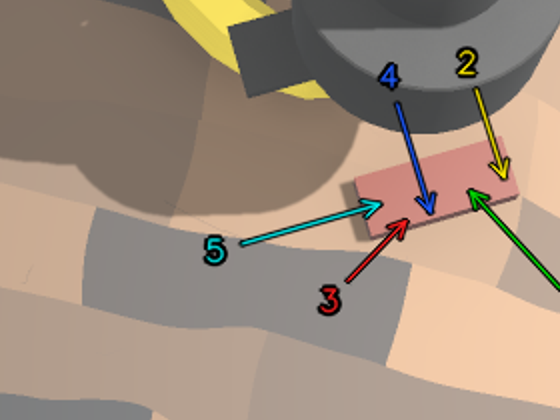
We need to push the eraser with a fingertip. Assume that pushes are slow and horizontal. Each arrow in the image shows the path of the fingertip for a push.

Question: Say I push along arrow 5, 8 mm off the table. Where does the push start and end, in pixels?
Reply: From (242, 243) to (379, 204)

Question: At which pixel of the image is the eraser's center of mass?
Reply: (435, 188)

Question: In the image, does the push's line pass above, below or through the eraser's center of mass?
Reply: Through it

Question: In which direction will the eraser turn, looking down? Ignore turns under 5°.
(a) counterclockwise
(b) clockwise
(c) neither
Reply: c
